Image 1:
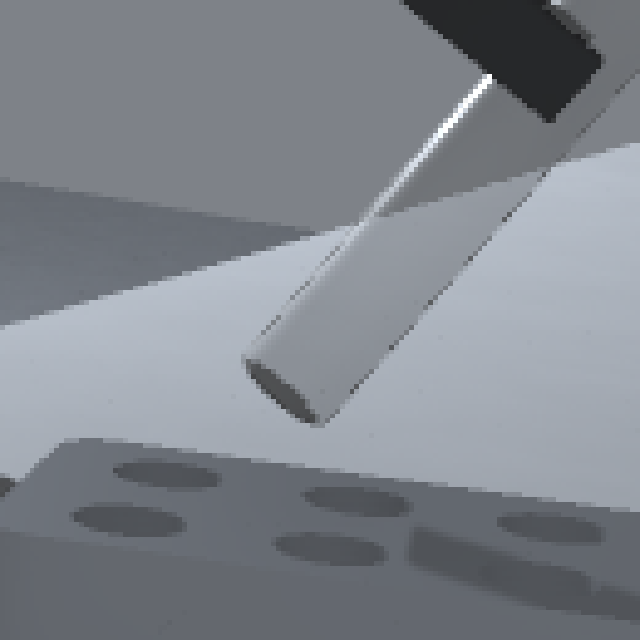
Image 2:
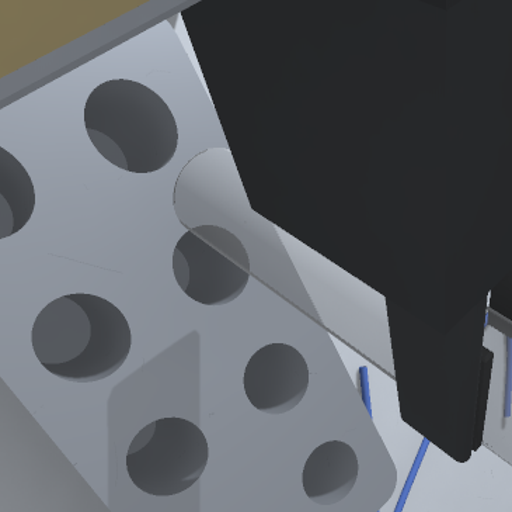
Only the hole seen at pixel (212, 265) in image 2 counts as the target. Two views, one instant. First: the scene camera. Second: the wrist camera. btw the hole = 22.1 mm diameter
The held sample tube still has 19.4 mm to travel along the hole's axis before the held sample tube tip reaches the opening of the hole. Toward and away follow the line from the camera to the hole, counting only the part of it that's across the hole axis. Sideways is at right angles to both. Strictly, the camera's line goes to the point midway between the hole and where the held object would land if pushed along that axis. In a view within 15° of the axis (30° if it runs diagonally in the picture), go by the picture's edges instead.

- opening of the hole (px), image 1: (358, 501)
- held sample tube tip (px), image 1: (281, 392)
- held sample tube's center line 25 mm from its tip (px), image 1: (363, 298)
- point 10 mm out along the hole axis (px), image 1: (364, 452)
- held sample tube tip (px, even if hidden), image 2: (210, 190)
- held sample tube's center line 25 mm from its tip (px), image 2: (278, 236)
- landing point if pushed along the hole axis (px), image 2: (184, 201)
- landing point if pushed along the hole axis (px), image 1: (271, 486)
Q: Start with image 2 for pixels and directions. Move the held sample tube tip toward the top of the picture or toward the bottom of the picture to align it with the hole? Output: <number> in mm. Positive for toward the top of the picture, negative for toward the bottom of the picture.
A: -18
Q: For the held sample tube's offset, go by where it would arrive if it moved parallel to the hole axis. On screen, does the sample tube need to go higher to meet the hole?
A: No
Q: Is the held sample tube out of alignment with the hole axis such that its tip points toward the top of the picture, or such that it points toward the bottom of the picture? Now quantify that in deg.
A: 33 degrees up
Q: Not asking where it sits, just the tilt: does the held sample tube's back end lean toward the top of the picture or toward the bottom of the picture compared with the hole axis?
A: down
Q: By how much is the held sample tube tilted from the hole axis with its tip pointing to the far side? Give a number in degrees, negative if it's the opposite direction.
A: -10
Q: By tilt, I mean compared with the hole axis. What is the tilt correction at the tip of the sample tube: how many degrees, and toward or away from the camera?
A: 10° away from the camera
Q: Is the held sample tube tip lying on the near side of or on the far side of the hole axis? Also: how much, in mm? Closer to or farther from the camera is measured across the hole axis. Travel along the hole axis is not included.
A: 2 mm to the near side
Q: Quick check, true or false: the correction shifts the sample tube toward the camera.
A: False
